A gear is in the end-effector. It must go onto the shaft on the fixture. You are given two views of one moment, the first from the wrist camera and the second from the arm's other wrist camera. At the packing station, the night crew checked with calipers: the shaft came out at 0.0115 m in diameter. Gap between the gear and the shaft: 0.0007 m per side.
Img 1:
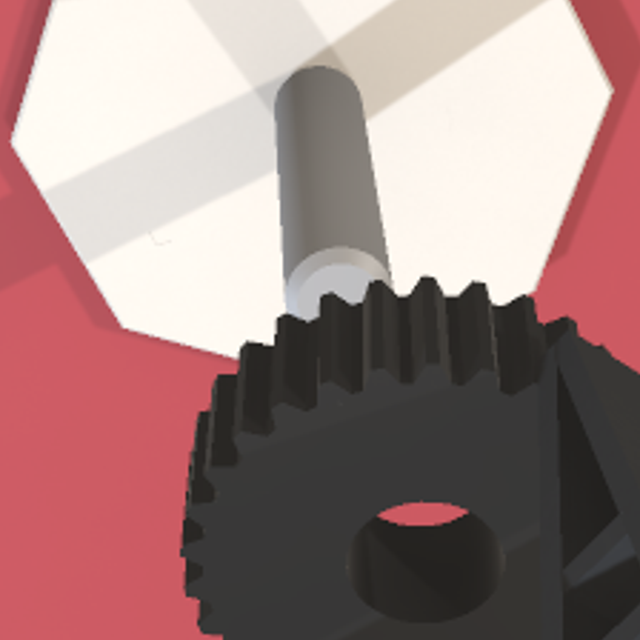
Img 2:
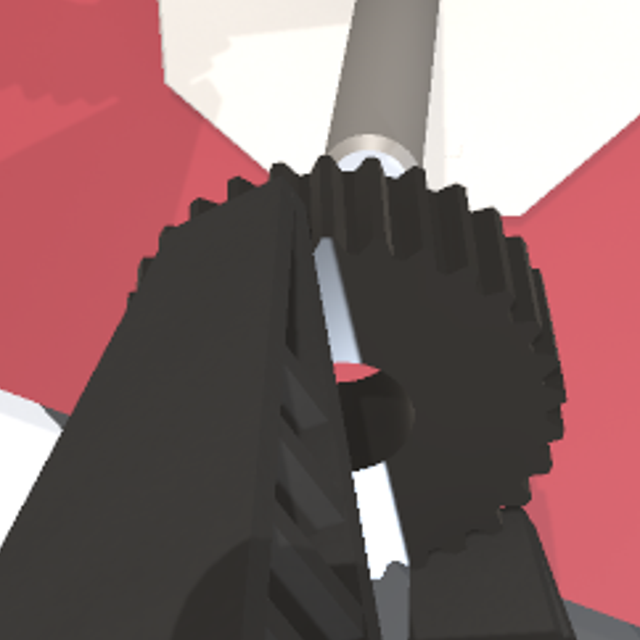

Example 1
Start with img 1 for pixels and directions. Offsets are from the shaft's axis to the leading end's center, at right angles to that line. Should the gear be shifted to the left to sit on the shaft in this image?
Yes
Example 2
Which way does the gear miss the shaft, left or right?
right
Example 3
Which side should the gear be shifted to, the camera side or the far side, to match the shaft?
The far side, 2.0 mm.
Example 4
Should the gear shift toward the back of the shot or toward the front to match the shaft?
Toward the back
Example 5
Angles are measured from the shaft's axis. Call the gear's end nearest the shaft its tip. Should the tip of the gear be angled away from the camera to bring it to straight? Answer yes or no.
yes
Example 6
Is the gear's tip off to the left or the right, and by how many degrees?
The right, 4°
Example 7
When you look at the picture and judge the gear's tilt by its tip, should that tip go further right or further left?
The tip should go further left.
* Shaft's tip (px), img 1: [340, 302]
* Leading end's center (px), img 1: [420, 468]
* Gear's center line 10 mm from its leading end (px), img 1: [424, 546]
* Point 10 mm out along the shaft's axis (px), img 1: [345, 346]
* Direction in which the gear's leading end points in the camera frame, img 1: [0.00, -0.48, 0.88]
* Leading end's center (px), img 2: [337, 329]
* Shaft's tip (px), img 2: [369, 184]
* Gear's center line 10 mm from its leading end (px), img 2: [340, 402]
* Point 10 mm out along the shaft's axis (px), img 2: [363, 229]
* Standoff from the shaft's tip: 38.6 mm
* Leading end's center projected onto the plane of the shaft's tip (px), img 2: [367, 139]
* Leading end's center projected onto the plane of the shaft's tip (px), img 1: [389, 278]
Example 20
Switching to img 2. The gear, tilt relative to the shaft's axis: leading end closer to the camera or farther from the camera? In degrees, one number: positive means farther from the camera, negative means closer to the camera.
-5
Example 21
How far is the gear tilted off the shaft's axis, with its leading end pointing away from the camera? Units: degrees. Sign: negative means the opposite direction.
-5
